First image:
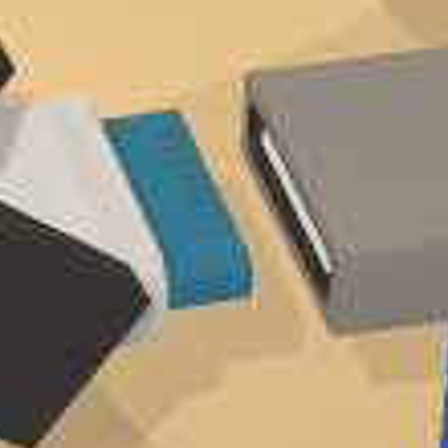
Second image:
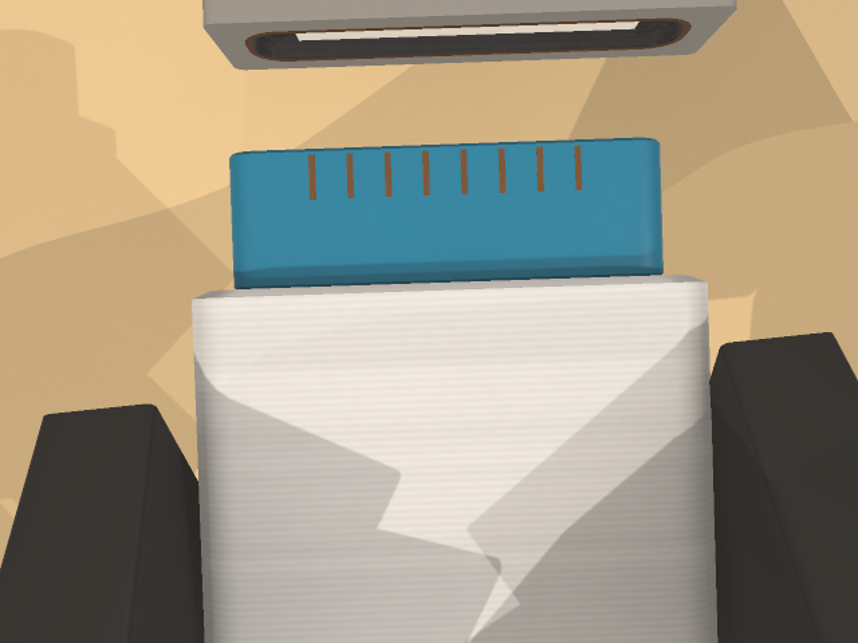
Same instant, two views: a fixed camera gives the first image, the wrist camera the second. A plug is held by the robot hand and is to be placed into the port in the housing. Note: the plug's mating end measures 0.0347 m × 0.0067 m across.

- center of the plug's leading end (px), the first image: [213, 201]
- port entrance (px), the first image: [288, 201]
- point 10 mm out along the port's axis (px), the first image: [209, 212]
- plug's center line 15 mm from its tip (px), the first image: [94, 219]
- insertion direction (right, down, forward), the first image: [0.97, -0.14, 0.19]
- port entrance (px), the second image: [467, 40]
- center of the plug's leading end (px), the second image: [443, 150]
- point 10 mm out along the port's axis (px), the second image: [471, 162]
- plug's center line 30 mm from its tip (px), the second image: [455, 515]
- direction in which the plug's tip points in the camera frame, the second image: [-0.03, -1.00, -0.02]
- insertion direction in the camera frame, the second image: [-0.03, -1.00, 0.01]
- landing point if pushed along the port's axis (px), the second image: [440, 41]
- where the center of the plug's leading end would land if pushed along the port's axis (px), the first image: [283, 192]
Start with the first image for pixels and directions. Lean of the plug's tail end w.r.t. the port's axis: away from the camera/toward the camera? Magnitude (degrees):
away, 1°
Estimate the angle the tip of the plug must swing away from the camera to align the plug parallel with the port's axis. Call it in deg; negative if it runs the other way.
1
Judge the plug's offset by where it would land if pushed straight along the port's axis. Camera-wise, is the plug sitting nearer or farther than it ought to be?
farther
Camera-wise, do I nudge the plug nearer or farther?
nearer
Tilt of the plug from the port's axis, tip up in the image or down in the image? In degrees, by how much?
up, 1°
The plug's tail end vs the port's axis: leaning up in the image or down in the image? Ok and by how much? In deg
down, 1°
